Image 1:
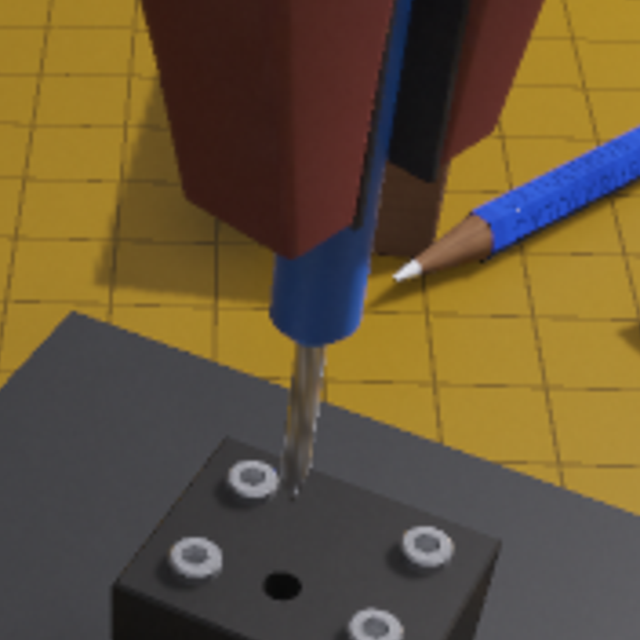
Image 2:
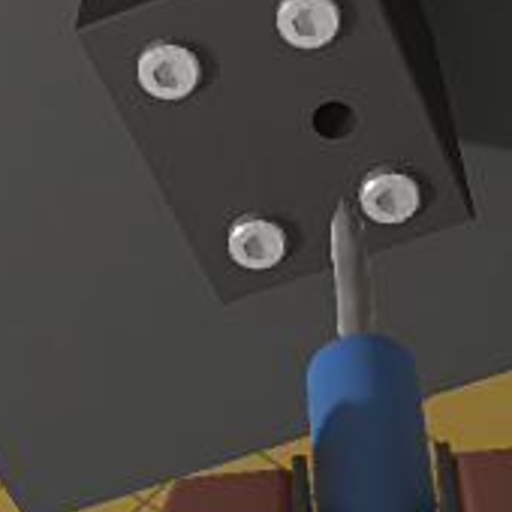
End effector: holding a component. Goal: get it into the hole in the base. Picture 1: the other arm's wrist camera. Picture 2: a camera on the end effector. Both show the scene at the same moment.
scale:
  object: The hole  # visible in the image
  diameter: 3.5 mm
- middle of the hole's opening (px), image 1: (281, 586)
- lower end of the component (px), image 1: (291, 501)
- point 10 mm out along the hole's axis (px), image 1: (292, 504)
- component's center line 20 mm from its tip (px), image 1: (317, 299)
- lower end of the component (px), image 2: (344, 197)
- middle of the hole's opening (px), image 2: (333, 120)
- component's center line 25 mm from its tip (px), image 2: (370, 453)
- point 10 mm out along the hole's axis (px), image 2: (341, 194)
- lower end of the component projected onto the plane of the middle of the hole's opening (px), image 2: (336, 120)
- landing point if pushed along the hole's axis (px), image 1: (280, 587)

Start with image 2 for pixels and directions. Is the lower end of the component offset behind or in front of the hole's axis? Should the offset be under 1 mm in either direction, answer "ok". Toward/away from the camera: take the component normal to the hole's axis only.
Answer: ok

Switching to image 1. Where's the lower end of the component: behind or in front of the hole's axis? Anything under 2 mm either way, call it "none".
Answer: none
